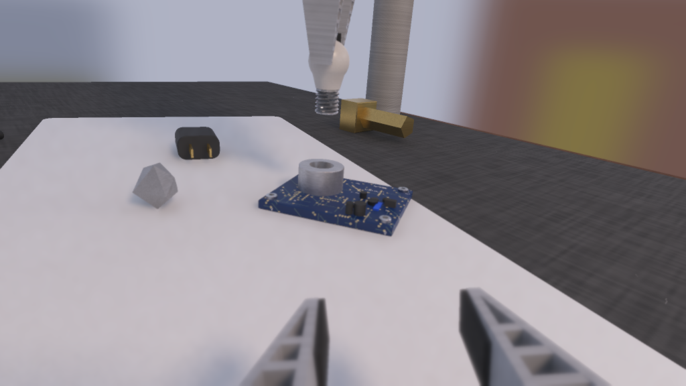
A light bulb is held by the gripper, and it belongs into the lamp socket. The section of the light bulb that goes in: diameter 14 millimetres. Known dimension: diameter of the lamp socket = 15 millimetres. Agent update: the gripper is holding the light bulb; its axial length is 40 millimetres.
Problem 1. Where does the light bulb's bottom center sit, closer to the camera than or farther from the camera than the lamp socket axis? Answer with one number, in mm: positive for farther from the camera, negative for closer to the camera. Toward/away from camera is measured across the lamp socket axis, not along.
-0.1
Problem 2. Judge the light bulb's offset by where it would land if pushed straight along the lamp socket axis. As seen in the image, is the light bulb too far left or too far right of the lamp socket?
Too far right
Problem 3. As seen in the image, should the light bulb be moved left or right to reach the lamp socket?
Left
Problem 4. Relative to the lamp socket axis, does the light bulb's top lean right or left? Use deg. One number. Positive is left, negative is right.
+1
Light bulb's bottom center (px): [326, 112]
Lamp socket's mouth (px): [321, 164]
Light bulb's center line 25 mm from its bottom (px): [328, 68]
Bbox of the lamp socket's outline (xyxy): [309, 161, 333, 168]
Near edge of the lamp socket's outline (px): [321, 168]
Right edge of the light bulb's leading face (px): [338, 113]
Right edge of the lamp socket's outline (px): [333, 165]
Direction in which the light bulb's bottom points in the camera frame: [-0.06, 0.92, 0.38]
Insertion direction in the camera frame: [-0.08, 0.93, 0.35]
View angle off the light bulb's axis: 79°
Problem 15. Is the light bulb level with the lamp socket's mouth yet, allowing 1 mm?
No
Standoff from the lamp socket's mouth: 32.1 mm
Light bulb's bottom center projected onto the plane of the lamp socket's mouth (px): [323, 165]
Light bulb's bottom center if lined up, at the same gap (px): [324, 112]
